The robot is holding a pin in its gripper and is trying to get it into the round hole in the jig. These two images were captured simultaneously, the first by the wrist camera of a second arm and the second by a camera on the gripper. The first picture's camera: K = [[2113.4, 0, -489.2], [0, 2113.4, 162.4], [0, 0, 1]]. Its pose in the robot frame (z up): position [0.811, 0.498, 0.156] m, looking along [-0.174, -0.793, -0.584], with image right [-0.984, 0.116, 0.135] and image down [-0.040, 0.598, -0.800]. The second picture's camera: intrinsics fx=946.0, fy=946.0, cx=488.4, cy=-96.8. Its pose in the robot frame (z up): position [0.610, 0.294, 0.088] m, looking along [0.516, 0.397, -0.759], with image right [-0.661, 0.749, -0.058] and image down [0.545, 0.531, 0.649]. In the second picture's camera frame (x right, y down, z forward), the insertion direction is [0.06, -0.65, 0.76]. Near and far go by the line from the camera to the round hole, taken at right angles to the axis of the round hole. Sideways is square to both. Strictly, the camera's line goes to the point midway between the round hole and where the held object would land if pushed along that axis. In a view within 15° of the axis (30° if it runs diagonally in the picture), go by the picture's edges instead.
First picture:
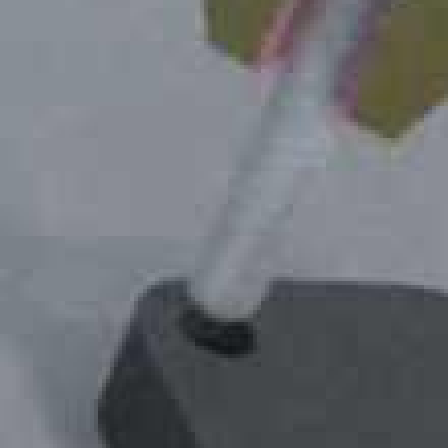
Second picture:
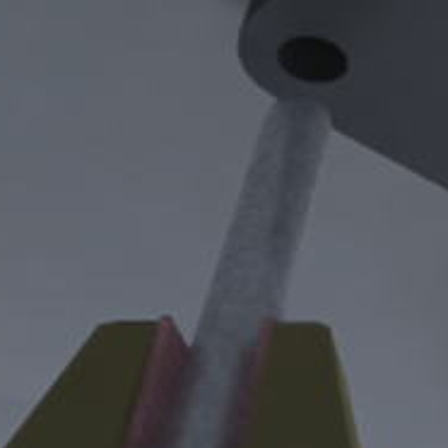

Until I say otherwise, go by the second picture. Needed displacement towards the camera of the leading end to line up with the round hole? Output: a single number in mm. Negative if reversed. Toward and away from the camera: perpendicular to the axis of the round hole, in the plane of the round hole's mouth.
+2.9
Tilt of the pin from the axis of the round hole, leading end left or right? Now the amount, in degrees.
1.1° right
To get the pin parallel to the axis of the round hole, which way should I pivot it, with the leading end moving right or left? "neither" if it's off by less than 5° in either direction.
neither
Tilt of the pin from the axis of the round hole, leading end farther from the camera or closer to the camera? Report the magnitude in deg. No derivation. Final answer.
3.2° farther
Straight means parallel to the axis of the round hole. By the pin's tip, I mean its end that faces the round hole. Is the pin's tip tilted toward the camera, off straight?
No.
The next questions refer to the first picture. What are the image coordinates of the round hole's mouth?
[218, 331]
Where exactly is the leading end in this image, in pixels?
[214, 311]
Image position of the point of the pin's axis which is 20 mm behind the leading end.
[282, 159]
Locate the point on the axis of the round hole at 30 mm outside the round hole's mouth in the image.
[315, 110]
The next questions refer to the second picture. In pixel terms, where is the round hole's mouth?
[312, 60]
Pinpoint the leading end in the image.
[303, 102]
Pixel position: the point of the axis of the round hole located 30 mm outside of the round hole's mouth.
[250, 302]
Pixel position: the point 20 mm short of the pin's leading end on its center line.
[261, 253]
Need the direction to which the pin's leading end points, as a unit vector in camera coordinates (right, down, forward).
[0.06, -0.60, 0.80]
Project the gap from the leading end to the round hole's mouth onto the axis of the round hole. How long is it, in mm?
4.1 mm
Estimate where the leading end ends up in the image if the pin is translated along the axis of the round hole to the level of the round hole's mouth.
[310, 75]
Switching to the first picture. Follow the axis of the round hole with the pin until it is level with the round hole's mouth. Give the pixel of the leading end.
[201, 339]
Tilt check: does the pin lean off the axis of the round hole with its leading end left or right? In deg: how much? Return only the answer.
0.5° left
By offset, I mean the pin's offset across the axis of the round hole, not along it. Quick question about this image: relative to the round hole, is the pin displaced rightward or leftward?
It's displaced leftward.
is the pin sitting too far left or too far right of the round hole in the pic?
too far left
